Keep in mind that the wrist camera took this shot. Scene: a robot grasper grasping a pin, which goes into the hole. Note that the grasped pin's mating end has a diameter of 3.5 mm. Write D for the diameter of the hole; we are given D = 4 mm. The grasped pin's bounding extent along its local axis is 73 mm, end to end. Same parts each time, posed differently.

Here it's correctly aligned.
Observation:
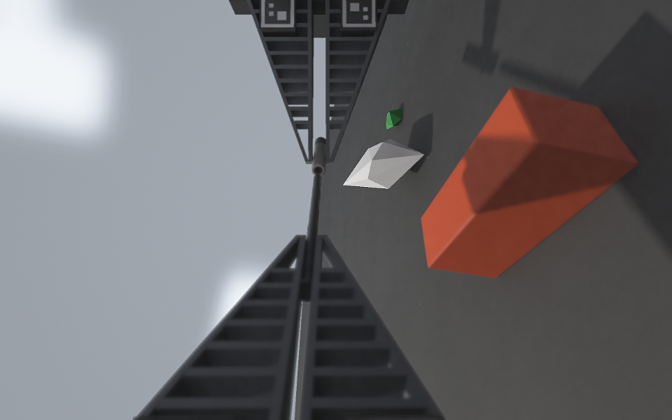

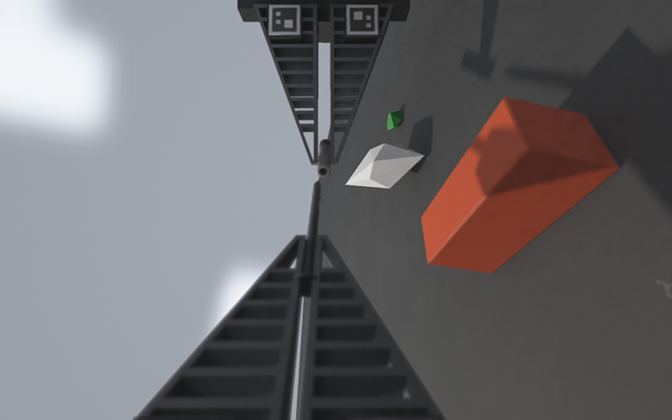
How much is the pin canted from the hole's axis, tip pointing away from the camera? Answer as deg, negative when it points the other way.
4.9

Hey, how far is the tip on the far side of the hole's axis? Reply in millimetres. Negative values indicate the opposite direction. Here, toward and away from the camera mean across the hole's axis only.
0
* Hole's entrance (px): x=323, y=171
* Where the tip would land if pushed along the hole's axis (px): x=318, y=171

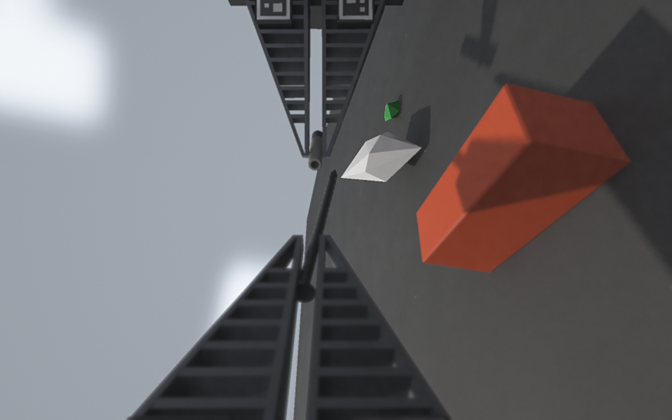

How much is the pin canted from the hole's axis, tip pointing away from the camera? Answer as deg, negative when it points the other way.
-0.7
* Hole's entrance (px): x=314, y=164
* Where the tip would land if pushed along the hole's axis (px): x=335, y=165

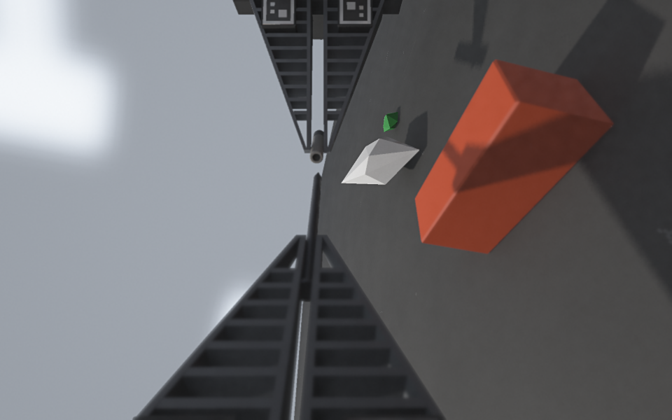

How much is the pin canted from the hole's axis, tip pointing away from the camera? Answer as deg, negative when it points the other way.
-3.0

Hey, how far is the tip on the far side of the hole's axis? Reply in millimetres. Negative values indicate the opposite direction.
3
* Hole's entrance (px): x=316, y=157
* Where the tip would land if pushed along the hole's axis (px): x=319, y=163

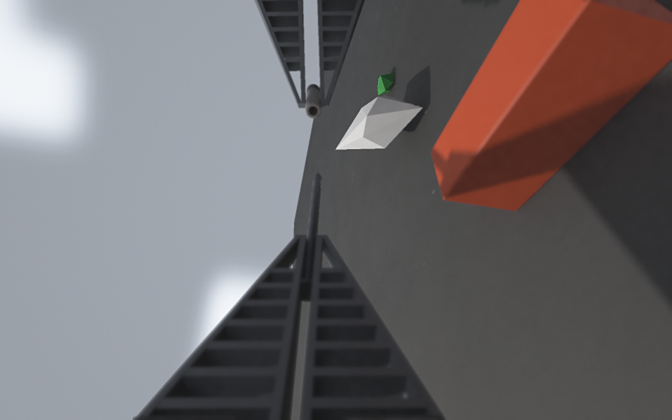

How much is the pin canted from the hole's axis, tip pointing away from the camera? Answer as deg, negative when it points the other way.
-0.1

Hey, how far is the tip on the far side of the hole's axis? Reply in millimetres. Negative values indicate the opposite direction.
27
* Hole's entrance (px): x=313, y=111
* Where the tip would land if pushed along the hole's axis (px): x=318, y=171

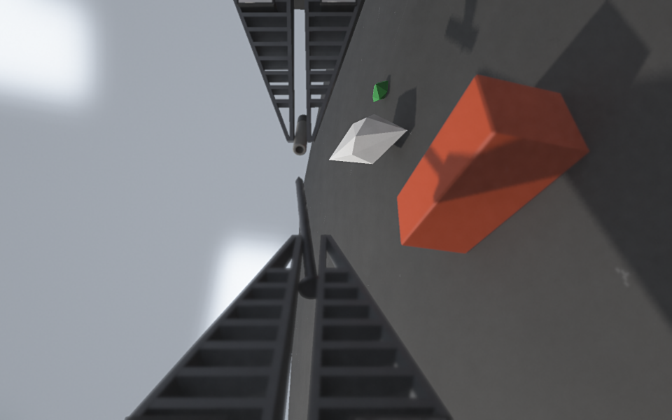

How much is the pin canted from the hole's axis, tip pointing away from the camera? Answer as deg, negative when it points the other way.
8.6

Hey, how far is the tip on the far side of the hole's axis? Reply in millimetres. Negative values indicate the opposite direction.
7
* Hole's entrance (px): x=299, y=149
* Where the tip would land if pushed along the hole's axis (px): x=300, y=164

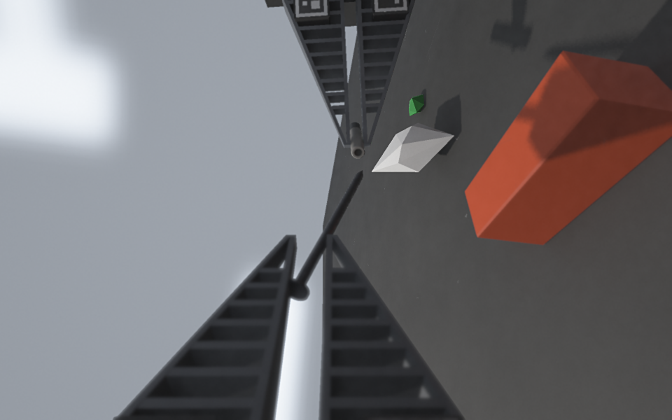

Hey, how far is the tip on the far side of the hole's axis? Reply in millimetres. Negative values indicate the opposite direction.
3
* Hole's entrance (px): x=358, y=152
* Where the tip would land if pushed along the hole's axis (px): x=360, y=157

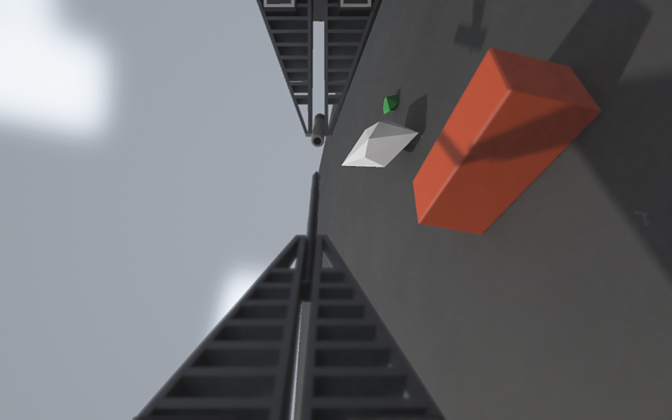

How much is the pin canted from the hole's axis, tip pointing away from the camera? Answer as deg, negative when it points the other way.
-0.5

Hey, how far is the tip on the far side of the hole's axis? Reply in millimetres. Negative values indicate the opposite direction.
7
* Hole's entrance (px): x=317, y=141
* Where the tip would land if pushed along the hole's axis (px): x=318, y=154
